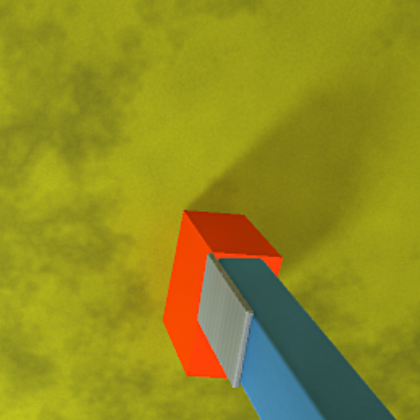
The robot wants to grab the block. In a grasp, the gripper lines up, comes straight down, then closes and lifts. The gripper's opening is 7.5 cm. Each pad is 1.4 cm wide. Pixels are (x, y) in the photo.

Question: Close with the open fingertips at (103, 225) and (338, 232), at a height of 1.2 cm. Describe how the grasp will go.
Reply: It's held firmly, and lifts cleanly.
